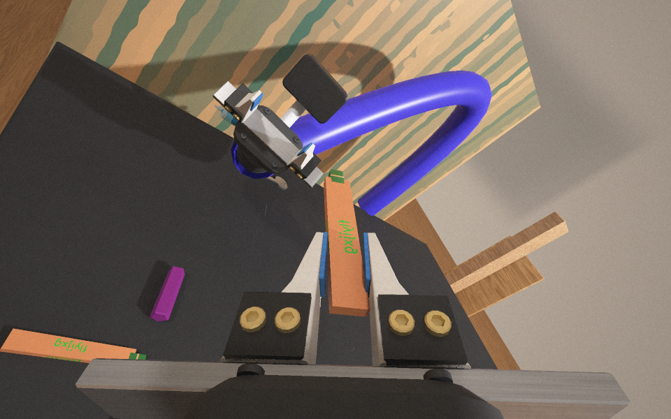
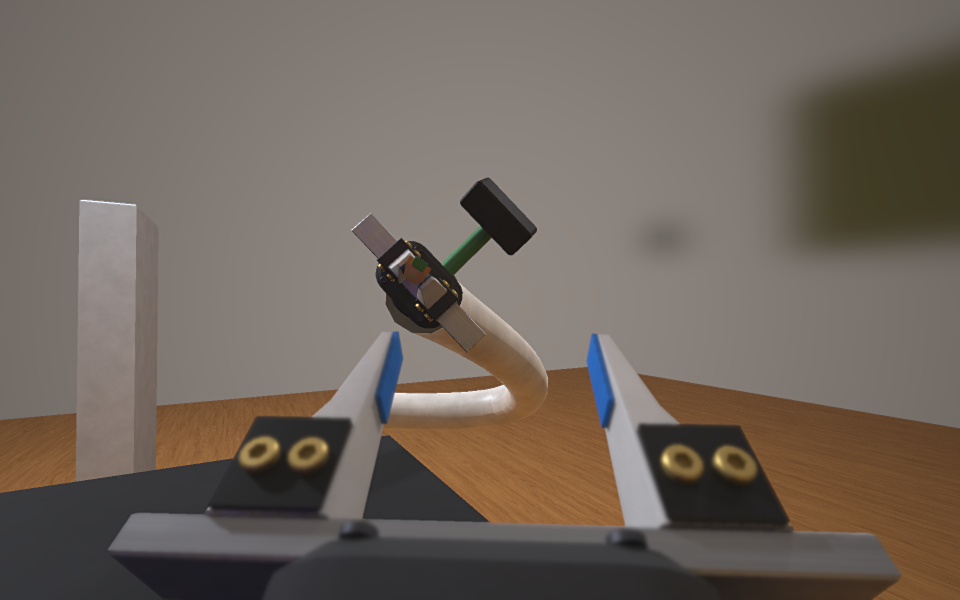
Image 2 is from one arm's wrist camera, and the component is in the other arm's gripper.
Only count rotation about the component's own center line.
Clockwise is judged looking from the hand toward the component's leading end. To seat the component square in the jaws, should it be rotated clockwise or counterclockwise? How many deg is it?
counterclockwise, 16 degrees

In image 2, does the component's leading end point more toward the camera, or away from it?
toward

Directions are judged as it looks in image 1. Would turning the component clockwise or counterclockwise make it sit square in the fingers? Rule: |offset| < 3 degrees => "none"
counterclockwise

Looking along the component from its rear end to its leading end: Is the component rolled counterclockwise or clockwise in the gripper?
clockwise

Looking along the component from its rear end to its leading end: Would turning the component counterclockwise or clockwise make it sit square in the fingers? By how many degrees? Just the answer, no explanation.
counterclockwise, 16 degrees
